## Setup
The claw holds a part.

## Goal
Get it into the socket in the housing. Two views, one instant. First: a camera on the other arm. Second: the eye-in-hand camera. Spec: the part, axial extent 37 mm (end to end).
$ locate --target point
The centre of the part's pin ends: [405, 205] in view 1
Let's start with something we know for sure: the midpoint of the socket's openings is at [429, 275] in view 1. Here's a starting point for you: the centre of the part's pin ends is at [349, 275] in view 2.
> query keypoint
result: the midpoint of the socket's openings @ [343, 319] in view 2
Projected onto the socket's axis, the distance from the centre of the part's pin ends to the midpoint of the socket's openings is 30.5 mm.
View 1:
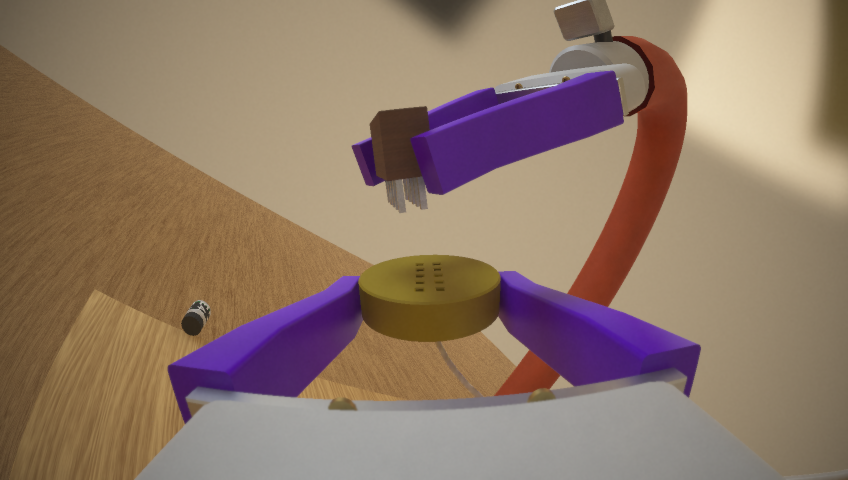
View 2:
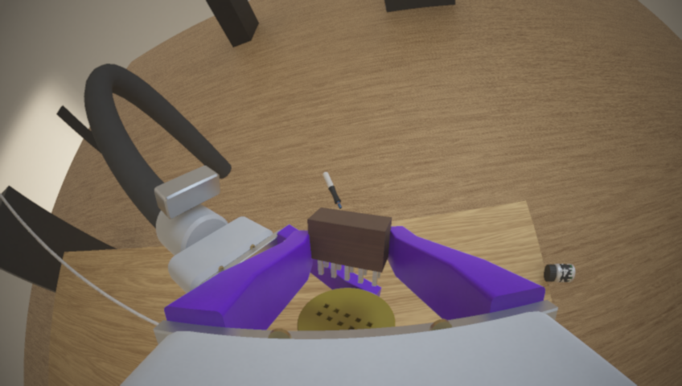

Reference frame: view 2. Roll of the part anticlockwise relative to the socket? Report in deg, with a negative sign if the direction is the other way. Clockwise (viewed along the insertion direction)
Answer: +12
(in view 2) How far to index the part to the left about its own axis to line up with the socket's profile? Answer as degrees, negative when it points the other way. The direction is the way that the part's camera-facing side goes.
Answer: +12
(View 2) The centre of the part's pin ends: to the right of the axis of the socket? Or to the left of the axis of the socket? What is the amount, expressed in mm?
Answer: right, 4.8 mm
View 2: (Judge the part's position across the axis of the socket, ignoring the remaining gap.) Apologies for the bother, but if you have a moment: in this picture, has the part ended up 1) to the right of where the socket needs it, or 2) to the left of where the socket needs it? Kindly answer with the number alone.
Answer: 1
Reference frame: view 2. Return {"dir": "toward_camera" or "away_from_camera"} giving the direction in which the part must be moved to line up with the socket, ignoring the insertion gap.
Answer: {"dir": "toward_camera"}
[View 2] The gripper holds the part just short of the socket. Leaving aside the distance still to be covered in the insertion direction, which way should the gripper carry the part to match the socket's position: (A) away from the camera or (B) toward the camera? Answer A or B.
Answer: B
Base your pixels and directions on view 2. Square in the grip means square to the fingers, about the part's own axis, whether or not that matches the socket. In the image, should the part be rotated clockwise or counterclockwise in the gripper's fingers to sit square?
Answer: counterclockwise
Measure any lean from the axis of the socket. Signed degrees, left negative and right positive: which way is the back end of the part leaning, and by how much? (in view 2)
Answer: +2°
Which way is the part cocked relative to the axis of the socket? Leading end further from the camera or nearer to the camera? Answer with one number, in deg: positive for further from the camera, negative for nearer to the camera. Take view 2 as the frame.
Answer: -5
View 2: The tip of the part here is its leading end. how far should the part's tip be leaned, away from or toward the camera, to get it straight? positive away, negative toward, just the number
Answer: +5°
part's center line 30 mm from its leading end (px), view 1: [396, 131]
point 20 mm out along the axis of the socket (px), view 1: [427, 229]
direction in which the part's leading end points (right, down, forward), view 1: [0.12, 0.96, 0.27]
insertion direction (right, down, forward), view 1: [0.02, 0.97, 0.25]
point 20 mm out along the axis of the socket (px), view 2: [342, 297]
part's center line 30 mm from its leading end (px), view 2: [349, 229]
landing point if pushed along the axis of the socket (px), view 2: [350, 310]
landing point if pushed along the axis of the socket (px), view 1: [408, 276]
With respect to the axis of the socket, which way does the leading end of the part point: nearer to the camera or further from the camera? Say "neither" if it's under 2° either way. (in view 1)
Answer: neither
